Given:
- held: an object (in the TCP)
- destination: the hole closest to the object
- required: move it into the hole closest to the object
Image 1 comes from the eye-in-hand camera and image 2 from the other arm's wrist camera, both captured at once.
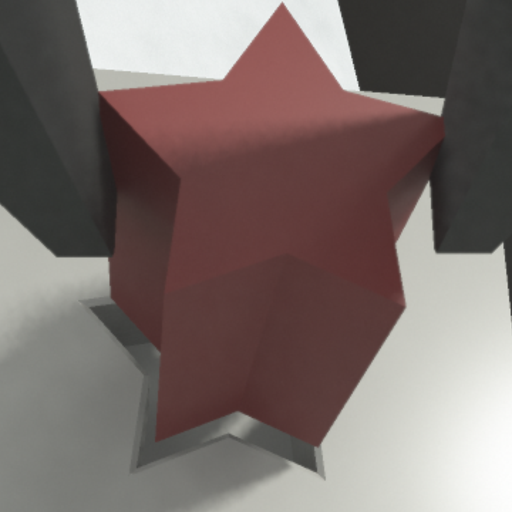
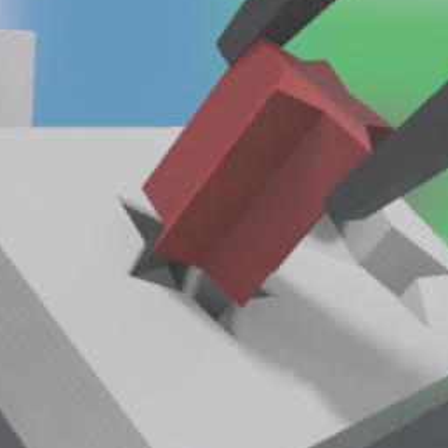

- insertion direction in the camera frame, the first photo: [-0.14, 0.33, 0.93]
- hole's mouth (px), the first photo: (229, 353)
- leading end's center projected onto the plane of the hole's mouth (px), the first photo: (234, 355)
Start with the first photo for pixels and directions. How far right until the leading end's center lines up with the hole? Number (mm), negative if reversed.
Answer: -1
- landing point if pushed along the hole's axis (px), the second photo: (193, 259)
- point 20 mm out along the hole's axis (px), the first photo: (242, 300)
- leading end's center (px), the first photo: (237, 341)
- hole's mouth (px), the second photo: (194, 262)
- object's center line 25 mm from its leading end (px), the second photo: (262, 172)
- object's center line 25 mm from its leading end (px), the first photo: (256, 268)
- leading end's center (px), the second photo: (206, 243)
